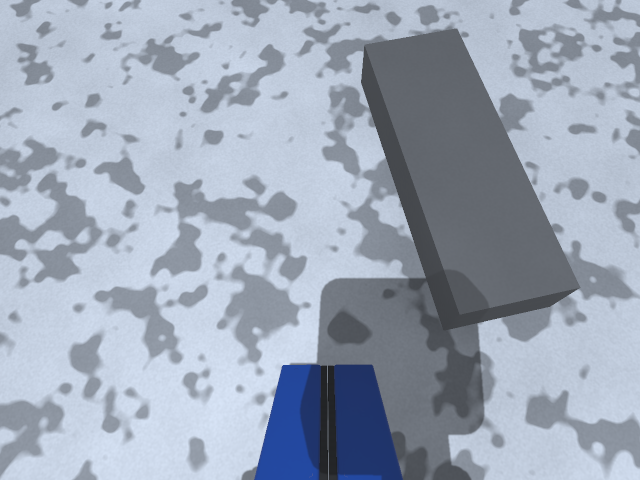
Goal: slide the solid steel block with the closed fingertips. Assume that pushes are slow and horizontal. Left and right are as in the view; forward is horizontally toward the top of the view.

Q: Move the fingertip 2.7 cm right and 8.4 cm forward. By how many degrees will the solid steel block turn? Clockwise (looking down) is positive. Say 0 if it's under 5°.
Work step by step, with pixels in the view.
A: The push goes from [327, 382] to [412, 101].
In the view, it goes mostly up.
The center of mass is at [450, 166]. Projected to the push's height, it's at [448, 171].
The push's line passes left of the center of mass.
Pushing up, left of the center of mass, turns it clockwise.
Answer: 13
